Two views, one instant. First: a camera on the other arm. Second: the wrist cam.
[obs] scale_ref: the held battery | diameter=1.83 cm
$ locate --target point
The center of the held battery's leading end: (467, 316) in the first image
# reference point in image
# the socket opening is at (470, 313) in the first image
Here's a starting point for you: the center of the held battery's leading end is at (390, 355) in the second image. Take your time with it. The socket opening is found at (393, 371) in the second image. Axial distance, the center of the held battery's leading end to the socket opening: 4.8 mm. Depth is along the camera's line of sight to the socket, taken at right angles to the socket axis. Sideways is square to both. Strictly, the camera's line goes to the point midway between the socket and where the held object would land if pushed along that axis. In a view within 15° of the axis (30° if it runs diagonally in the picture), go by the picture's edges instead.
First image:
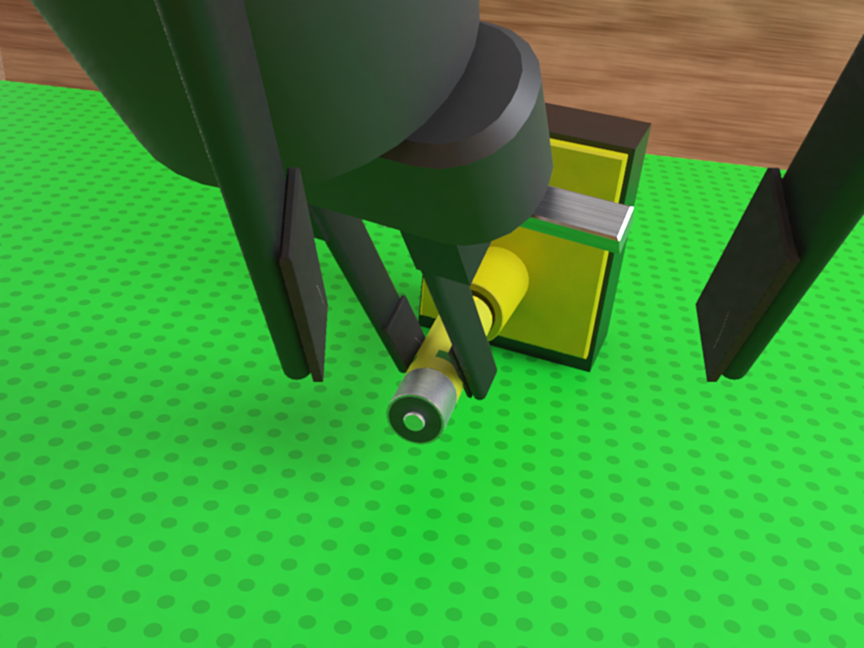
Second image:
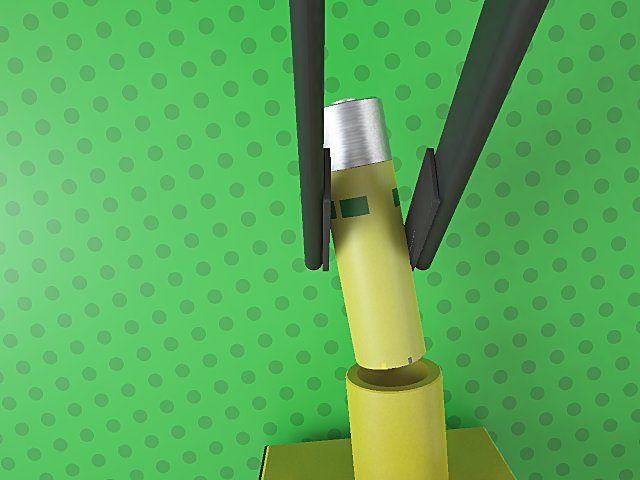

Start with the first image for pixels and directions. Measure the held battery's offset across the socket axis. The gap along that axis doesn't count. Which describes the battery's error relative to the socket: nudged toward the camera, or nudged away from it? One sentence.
It's nudged toward the camera.
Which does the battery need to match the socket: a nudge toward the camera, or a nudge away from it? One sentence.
It needs a nudge away from the camera.
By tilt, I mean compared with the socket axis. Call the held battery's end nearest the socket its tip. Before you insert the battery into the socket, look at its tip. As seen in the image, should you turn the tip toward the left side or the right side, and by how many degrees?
The right side, 5.3 degrees
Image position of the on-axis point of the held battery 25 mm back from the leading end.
(449, 352)
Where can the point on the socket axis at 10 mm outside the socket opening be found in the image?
(460, 325)
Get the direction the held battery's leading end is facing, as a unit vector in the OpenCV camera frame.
[0.27, -0.48, 0.83]
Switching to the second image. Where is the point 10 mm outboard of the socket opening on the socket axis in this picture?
(390, 335)
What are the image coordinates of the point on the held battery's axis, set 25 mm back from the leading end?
(373, 263)
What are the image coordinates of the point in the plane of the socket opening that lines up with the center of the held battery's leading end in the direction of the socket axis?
(392, 373)
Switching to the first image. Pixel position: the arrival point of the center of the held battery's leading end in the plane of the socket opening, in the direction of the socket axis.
(471, 310)
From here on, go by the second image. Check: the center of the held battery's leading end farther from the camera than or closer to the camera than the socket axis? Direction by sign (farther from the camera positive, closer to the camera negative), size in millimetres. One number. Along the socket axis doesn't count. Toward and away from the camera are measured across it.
-1.2
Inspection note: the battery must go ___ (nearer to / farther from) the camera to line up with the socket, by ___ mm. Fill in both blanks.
Farther from, 1.2 mm
